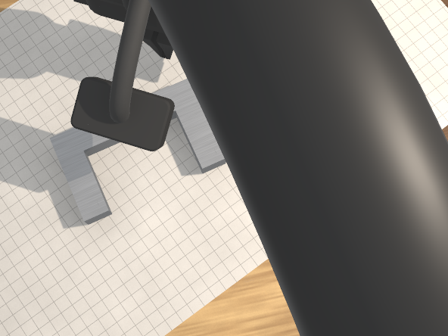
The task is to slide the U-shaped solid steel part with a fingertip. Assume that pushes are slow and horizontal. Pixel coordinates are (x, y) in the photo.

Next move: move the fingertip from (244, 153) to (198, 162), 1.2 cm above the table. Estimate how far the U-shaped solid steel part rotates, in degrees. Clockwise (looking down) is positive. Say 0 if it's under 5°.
8
